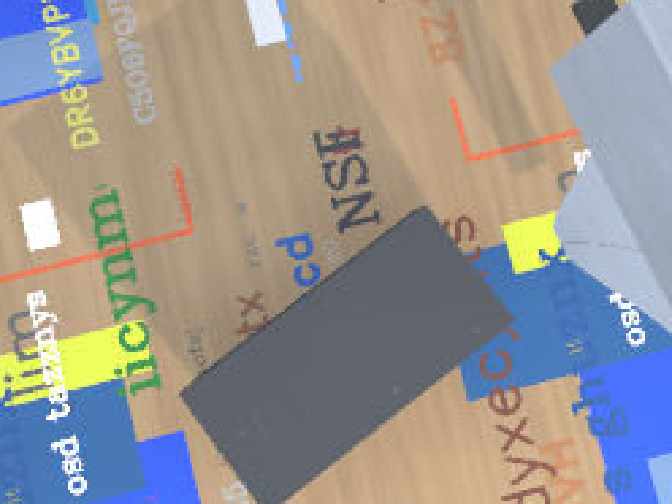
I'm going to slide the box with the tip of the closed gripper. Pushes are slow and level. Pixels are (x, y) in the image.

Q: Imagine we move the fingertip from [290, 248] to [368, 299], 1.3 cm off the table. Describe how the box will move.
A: It slides, and turns clockwise by about 25° (seen from above).
